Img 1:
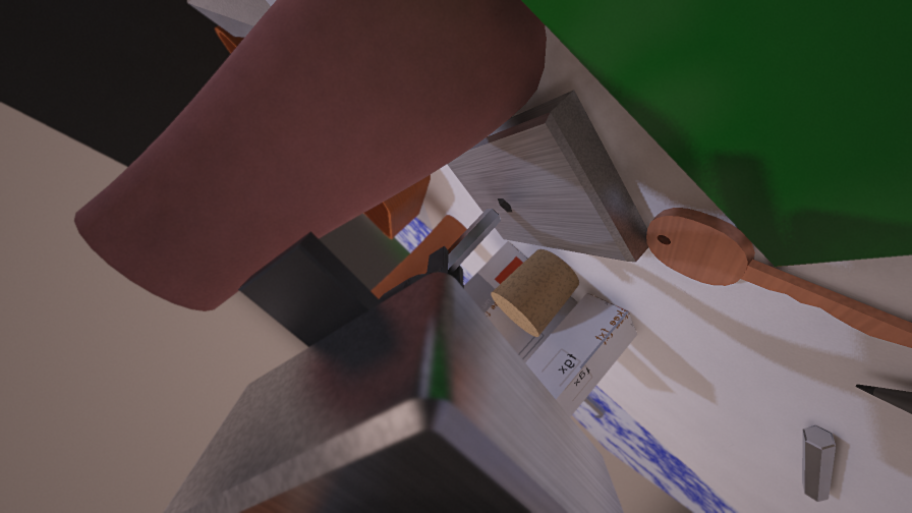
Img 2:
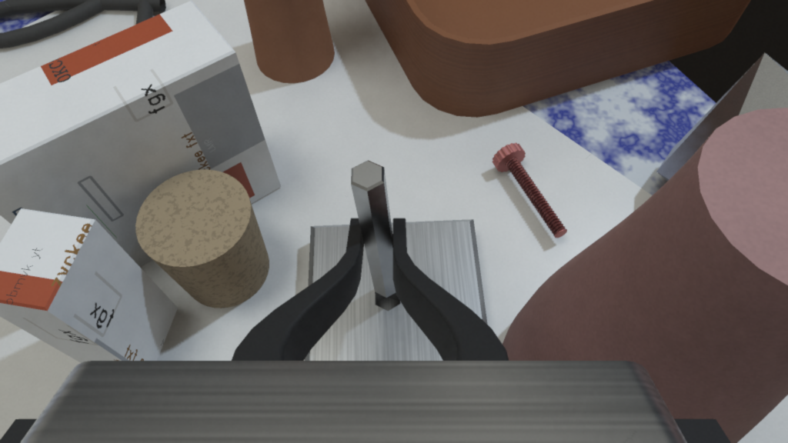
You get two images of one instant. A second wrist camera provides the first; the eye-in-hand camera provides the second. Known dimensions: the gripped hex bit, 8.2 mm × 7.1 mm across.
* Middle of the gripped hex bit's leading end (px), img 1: [494, 213]
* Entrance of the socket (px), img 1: [504, 205]
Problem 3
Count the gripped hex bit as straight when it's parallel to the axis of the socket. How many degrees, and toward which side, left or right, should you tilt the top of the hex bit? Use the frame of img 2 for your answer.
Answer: 3 degrees, right
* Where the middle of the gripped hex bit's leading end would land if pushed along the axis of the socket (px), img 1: [503, 205]
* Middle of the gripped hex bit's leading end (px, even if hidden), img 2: [386, 285]
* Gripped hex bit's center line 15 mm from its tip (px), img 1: [471, 238]
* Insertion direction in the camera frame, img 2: [0.02, 0.51, 0.86]
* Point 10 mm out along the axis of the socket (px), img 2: [386, 284]
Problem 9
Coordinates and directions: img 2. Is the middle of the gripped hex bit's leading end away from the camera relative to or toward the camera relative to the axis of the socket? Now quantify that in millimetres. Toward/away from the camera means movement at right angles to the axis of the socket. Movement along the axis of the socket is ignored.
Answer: 1.5 mm away
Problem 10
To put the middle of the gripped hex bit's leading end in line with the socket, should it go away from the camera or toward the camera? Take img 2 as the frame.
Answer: Toward
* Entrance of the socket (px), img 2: [387, 297]
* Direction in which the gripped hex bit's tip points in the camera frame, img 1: [0.67, -0.72, 0.17]
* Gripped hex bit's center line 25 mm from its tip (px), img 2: [380, 247]
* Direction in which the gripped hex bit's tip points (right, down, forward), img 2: [0.06, 0.51, 0.86]
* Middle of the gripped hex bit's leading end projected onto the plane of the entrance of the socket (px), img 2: [387, 293]
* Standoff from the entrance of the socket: 5.5 mm
